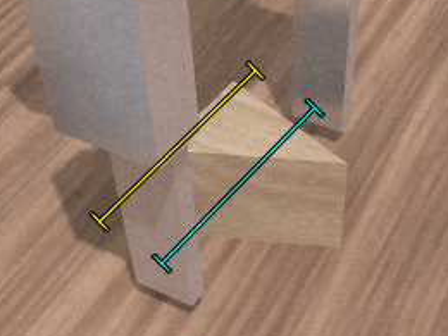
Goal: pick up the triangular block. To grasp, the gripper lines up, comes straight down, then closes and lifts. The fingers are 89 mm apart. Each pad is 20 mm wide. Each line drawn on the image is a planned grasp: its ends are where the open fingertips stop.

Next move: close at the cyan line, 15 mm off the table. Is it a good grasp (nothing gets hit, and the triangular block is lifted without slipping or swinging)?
Yes.
